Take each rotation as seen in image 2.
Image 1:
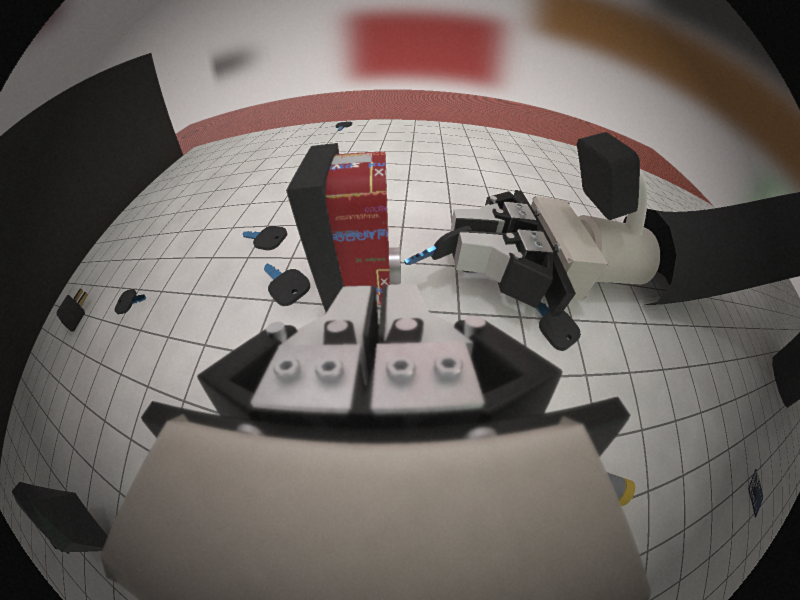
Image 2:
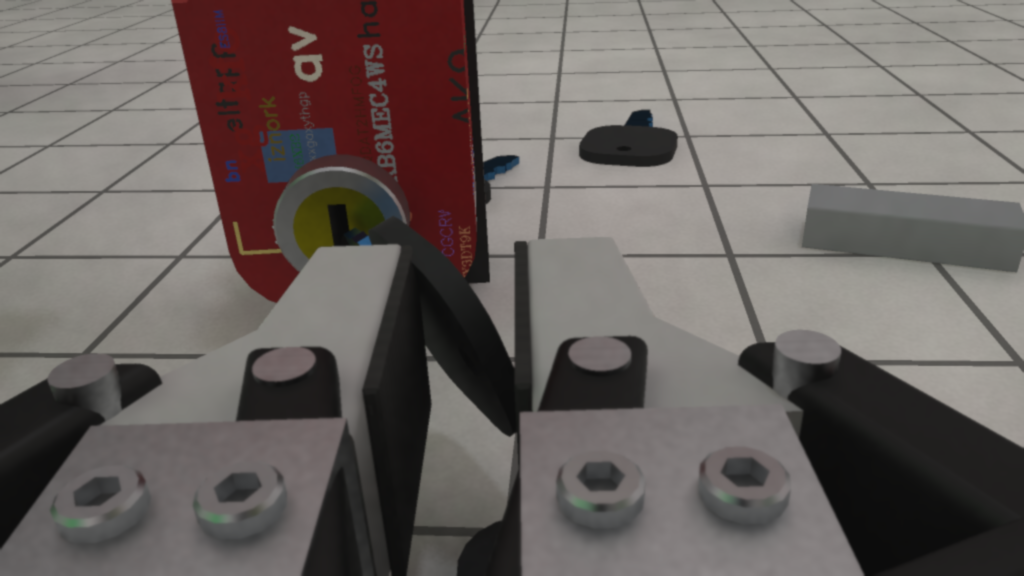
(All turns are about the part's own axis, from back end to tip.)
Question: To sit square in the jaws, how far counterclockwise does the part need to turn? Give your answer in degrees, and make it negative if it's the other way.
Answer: -19
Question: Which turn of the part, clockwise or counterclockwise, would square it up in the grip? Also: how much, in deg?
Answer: clockwise, 19°
